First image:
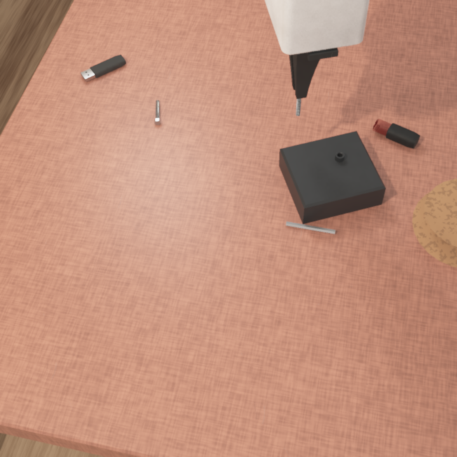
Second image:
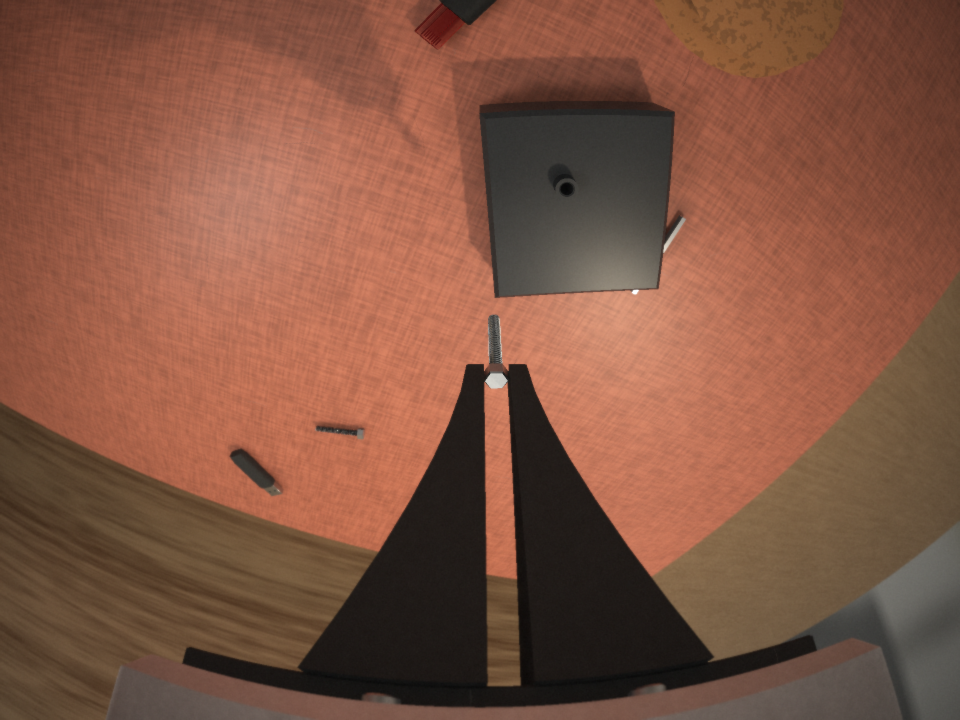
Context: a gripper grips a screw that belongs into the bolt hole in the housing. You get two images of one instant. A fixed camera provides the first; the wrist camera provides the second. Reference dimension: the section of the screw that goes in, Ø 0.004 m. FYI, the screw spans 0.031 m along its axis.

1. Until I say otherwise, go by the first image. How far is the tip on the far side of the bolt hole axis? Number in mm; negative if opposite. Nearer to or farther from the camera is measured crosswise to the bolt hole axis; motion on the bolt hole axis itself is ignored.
13.7
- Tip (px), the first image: (297, 114)
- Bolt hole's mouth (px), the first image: (340, 154)
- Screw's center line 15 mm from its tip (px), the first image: (298, 102)
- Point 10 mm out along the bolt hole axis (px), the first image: (341, 147)
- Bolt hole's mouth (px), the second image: (567, 189)
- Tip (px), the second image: (493, 318)
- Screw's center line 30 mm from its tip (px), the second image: (496, 378)
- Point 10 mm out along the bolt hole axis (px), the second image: (571, 198)
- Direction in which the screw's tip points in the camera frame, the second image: [0.00, -0.62, 0.78]
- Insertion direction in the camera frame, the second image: [0.00, -0.62, 0.78]
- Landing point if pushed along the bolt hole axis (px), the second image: (491, 272)
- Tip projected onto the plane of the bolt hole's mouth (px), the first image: (296, 139)
